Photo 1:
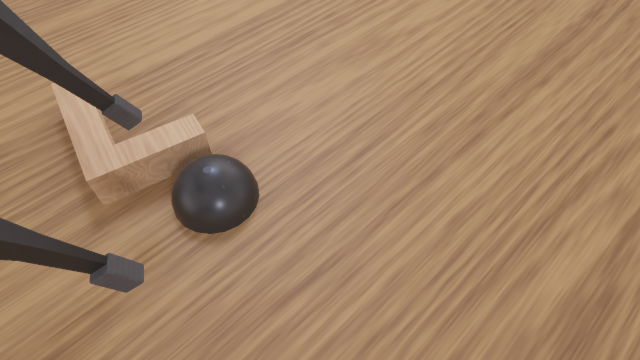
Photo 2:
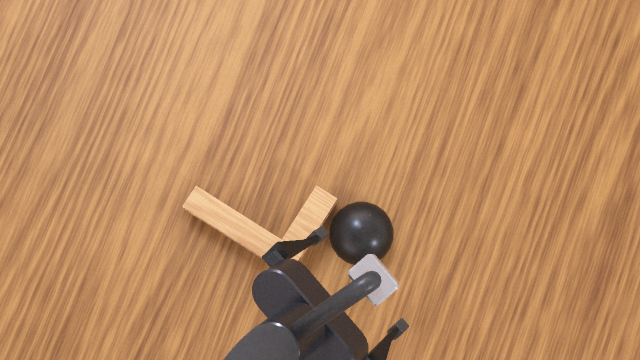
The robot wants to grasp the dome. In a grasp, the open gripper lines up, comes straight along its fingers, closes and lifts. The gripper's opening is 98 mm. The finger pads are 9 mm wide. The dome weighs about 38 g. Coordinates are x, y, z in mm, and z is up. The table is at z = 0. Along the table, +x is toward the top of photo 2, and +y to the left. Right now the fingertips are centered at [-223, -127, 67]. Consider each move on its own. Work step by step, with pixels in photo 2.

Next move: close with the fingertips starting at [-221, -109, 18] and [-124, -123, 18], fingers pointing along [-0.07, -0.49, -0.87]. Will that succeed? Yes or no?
Open fingertips: [339, 280] and [354, 179]
Their height above the table: 18 mm
Way in: clear.
The fingers overlap it by 8 mm from their tips.
They meet a corner or a slope.
That's too steep for friction to hold.
Answer: No

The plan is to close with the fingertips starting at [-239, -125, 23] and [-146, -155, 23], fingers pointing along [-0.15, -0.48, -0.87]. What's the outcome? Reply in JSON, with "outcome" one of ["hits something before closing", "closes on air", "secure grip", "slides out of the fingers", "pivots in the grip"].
Open fingertips: [357, 299] and [388, 201]
Their height above the table: 23 mm
Way in: clear.
The fingers overlap it by 11 mm from their tips.
They meet a corner or a slope.
That's too steep for friction to hold.
Answer: {"outcome": "slides out of the fingers"}
